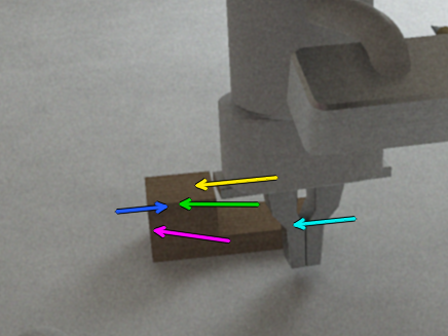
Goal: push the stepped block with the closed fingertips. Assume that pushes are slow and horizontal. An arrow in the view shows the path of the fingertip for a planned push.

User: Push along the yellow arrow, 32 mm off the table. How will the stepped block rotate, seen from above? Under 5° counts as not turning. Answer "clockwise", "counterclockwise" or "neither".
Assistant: counterclockwise
